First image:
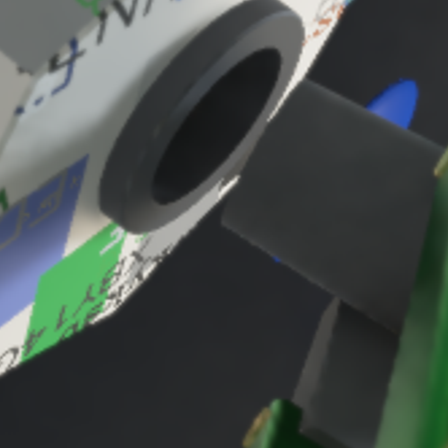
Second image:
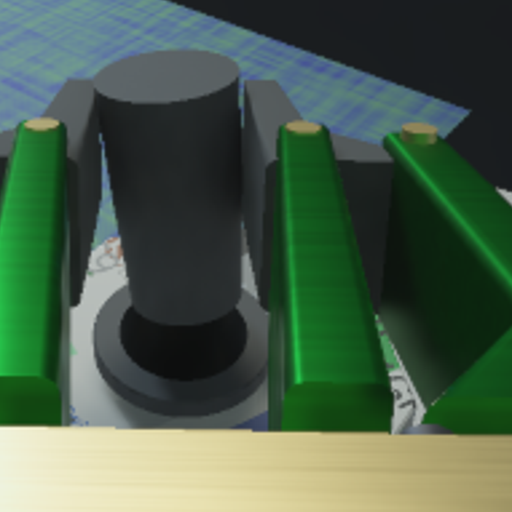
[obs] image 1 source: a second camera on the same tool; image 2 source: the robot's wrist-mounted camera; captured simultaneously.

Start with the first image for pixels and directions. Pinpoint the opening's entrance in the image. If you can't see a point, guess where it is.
(218, 127)
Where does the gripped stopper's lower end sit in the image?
(264, 151)
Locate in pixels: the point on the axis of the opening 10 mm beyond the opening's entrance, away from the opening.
(284, 178)
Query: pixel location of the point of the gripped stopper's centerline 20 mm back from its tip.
(408, 233)
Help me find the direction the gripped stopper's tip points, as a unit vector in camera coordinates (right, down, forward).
[-0.87, -0.49, -0.03]
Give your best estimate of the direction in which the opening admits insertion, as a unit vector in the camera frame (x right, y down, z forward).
[-0.79, -0.61, 0.11]
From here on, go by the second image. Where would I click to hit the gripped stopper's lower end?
(186, 291)
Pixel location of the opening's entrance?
(183, 330)
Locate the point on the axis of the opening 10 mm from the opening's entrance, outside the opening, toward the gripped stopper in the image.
(184, 290)
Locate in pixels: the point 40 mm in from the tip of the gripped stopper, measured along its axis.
(167, 87)
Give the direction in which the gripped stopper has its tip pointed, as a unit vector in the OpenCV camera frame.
[0.09, 0.91, 0.41]
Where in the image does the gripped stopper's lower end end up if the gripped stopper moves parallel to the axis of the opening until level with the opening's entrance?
(185, 310)
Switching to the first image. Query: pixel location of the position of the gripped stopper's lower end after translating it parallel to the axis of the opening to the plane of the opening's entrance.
(233, 127)
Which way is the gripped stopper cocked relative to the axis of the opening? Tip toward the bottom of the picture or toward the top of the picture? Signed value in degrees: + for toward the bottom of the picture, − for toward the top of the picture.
+8
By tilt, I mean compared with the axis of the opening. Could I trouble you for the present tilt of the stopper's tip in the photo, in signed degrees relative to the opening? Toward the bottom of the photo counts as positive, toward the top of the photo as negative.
+8°
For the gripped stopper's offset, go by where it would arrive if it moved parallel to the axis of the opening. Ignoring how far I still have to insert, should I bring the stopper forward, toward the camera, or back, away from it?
I should bring it forward.
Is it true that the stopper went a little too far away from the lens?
Yes
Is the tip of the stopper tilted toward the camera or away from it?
toward
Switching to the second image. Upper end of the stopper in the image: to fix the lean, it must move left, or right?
right
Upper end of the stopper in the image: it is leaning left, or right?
left
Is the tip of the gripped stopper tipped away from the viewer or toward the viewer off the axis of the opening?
toward
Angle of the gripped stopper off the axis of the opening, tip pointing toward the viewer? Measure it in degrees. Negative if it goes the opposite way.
+10
